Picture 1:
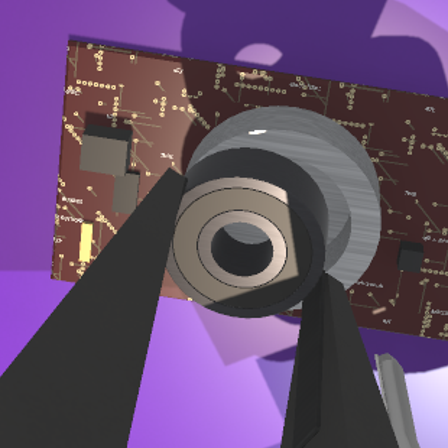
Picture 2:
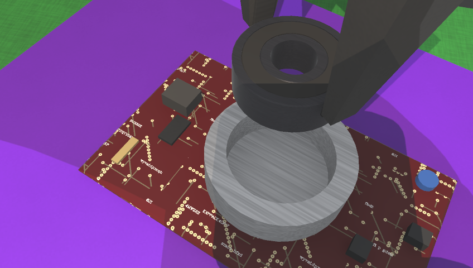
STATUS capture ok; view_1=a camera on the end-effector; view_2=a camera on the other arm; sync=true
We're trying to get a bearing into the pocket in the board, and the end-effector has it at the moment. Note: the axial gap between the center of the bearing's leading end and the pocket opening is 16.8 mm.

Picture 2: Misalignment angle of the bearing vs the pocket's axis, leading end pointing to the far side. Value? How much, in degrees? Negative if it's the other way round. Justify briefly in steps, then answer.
If it were straight, the bearing would be seen about 42° from end-on
It's seen about 41° from end-on
Its rear end leans 42 - 41 = 1° to the near side, so its leading end points to the far side
=> +1

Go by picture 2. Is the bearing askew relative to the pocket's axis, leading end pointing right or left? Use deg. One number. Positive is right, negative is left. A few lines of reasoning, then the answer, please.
Leading end at (289, 84)
10 mm back along its center line: (293, 60)
If it were straight, that would be at (295, 59)
The difference has a component of 1.5 px left
At about 3.8 px/mm, that's 1.5 / 3.8 = 0.4 mm
Its rear end leans asin(0.4 / 10) = 2° that way, so its leading end points right
=> +2

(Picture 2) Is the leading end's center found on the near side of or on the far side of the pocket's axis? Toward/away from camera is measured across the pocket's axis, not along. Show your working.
Picture 2: leading end at (289, 84), pocket at (281, 152)
Picture 1: leading end at (250, 218), pocket at (277, 222)
Let g be the gap along the axis, d the offset away from picture 2's camera, and s the offset to the right in picture 2
s ≈ -2.5 mm
In picture 2 it looks 19.1 mm out along the axis: 0.54 g + 0.84 d + 0.02 s = 19.1
In picture 1 it looks -0.2 mm out along the axis: 0.53 g - 0.81 d - 0.24 s = -0.2
Solving: g = 16.8 mm, d = 12.0 mm
=> far side

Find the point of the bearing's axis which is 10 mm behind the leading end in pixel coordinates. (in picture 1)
(242, 246)

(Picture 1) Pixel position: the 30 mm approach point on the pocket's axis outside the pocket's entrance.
(265, 305)

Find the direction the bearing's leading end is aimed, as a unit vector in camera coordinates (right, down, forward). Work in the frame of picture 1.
[0.09, -0.32, 0.94]

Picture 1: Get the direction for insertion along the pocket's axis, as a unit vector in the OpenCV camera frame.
[0.05, -0.31, 0.95]

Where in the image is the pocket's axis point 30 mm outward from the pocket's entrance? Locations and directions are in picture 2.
(298, 87)

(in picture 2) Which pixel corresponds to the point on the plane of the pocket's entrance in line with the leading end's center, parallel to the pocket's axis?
(281, 119)

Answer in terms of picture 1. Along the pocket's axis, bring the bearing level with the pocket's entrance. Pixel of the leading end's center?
(257, 177)
